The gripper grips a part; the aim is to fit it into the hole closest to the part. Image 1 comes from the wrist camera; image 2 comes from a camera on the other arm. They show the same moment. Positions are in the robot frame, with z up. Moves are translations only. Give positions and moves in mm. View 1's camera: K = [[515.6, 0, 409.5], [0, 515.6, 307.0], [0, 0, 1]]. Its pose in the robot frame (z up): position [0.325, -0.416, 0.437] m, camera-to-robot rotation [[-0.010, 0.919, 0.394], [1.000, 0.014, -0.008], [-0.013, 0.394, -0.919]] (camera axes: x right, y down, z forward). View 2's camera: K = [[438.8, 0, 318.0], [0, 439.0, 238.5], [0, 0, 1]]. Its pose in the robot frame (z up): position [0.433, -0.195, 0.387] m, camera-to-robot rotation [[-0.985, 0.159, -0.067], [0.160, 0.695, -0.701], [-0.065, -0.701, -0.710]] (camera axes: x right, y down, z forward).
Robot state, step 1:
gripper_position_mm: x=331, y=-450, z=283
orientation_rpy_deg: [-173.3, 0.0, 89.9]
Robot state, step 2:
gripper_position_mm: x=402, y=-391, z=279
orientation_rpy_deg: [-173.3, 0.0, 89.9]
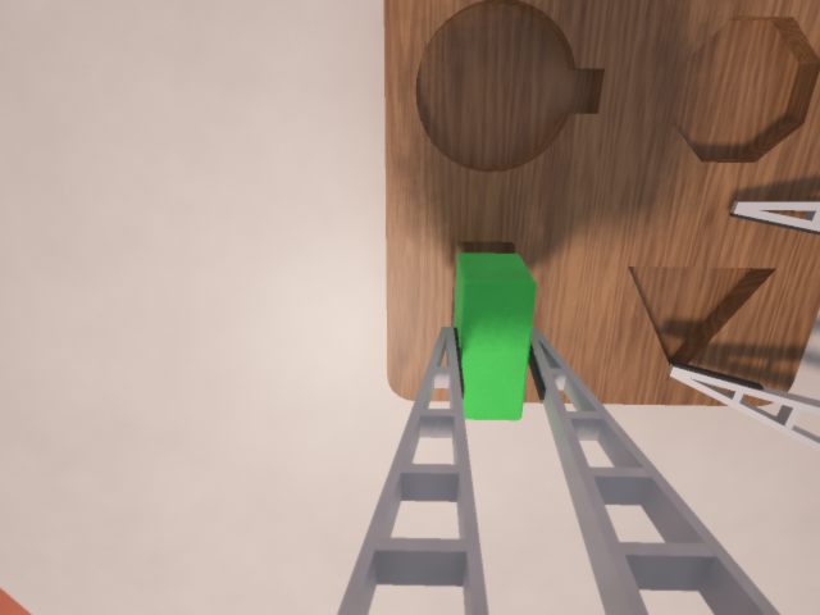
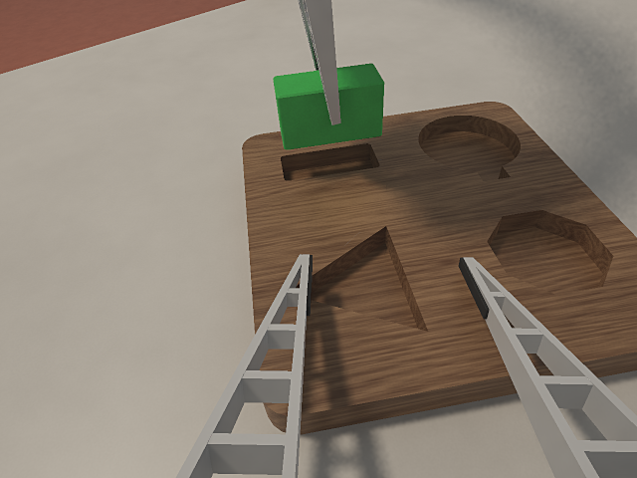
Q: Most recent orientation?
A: [-173.3, 0.0, 89.9]
